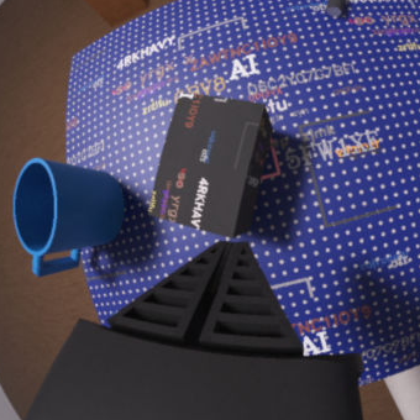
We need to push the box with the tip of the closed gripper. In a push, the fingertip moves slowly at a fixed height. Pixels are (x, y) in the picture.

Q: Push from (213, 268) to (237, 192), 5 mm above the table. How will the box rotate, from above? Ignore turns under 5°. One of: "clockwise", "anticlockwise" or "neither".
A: anticlockwise
